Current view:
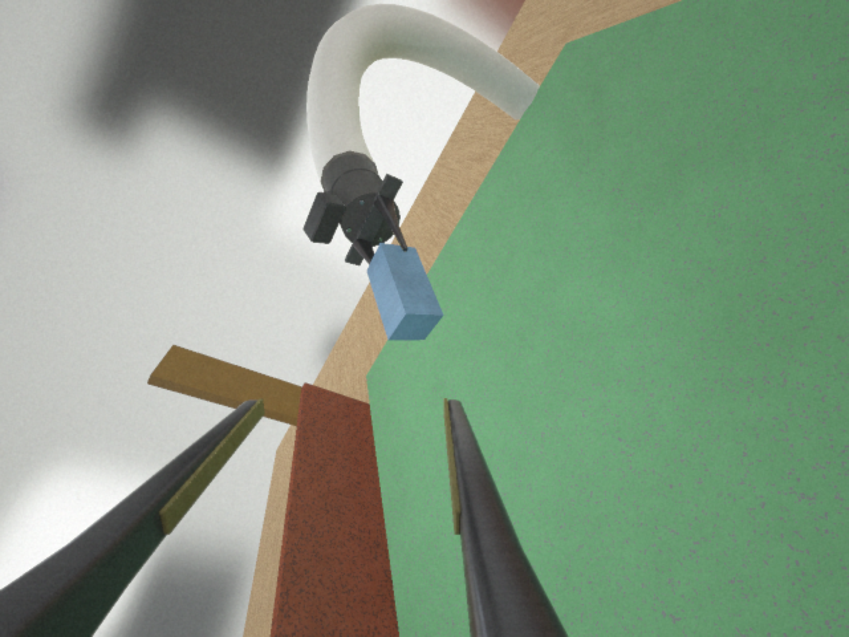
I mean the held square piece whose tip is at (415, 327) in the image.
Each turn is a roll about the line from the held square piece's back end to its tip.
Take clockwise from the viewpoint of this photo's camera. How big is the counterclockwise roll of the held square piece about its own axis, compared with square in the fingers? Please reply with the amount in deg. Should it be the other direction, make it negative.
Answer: 8
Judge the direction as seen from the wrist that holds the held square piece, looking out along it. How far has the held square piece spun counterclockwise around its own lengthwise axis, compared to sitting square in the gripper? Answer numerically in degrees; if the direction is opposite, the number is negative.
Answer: -8
